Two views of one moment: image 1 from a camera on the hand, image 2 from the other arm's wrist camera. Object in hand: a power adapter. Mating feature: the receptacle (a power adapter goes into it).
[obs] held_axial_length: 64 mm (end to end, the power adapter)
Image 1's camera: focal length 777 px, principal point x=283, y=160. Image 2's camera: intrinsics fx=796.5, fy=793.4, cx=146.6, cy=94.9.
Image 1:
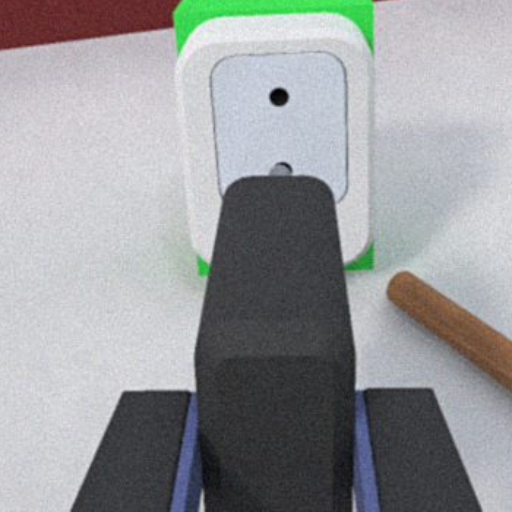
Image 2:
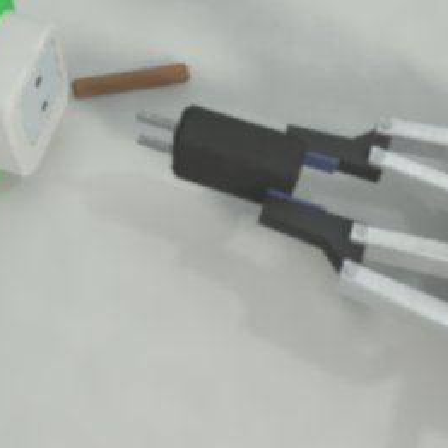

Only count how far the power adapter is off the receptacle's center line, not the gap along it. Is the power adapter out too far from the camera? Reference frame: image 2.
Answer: Yes
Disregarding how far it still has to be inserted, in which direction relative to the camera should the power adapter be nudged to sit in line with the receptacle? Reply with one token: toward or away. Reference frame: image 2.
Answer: toward
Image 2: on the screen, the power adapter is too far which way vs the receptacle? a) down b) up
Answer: a
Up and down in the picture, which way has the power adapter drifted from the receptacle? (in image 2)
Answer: Down
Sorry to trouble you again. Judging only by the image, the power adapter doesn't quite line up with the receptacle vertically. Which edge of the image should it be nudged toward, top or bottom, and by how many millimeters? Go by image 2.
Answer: Top, 1.2 mm
